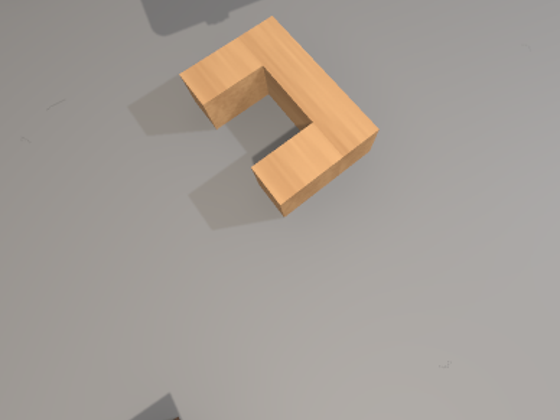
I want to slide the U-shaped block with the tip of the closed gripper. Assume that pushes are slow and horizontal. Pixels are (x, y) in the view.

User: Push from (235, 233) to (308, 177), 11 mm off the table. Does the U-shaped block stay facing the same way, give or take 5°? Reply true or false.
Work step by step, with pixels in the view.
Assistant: In the view, it goes mostly right.
The center of mass is at (285, 109).
The push's line passes below the center of mass.
Pushing right, below the center of mass, turns it counterclockwise.
Answer: false
